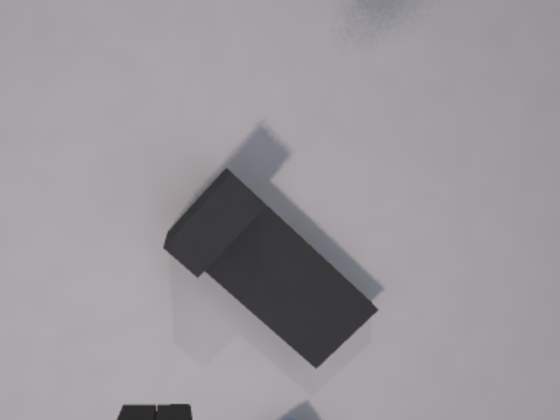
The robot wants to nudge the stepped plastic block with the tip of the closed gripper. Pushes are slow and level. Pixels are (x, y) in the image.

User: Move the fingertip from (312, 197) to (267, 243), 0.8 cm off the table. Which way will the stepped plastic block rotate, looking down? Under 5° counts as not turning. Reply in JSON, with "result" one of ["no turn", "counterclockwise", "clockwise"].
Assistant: {"result": "no turn"}
